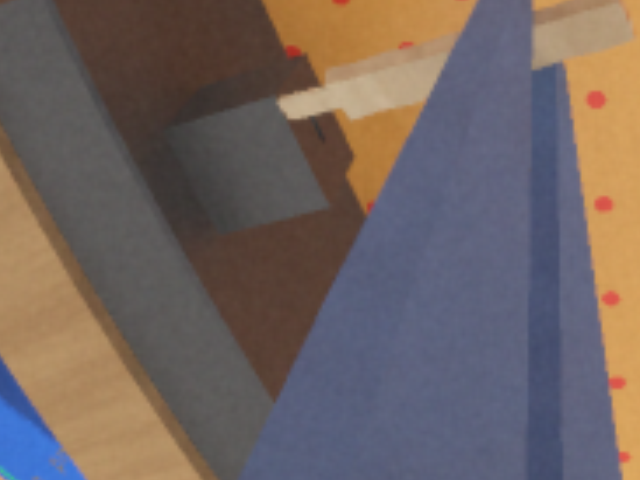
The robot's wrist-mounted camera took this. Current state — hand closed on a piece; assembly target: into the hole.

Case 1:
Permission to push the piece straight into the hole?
Not yet. Twist the piece 26° clockwise, as seen from its back end. Shift the piece 3 mm toward the bottom of the picture and 13 mm away from the viewer. Then guide it straight in.
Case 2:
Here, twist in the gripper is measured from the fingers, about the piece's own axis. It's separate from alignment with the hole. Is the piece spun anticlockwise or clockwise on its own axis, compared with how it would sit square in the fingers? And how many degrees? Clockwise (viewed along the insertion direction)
Hard to tell from this view: probably between 22° clockwise and 28° anticlockwise. I'd look again from closer, or from another side.
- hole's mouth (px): [317, 128]
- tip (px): [284, 109]
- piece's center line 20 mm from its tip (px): [452, 63]
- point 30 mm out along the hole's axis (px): [547, 57]
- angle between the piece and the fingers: 90°
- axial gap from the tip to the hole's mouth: 3 mm
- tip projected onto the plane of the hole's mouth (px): [261, 116]
